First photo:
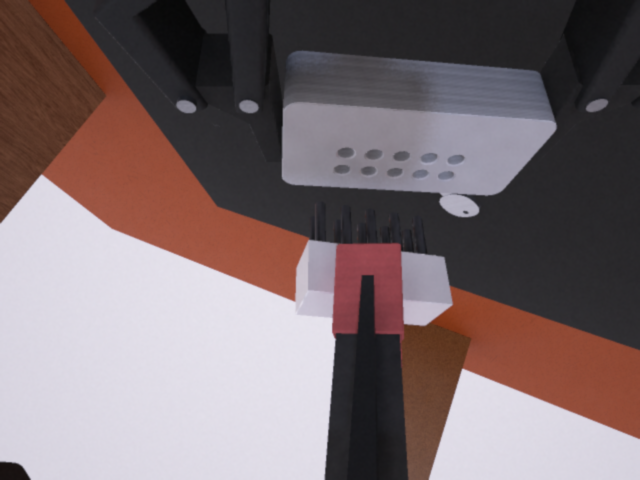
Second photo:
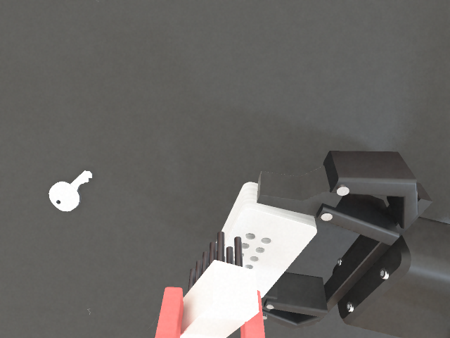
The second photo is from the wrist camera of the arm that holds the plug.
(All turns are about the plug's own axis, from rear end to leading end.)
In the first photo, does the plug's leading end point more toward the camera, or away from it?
Away
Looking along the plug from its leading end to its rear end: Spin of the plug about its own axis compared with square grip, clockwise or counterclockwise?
Counterclockwise
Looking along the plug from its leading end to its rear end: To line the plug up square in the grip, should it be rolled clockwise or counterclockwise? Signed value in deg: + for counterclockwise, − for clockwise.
-22.6
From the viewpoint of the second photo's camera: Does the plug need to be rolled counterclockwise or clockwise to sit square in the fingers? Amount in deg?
22.6° counterclockwise
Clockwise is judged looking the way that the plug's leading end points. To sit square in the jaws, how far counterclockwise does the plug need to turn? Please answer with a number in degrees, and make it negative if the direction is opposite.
22.6
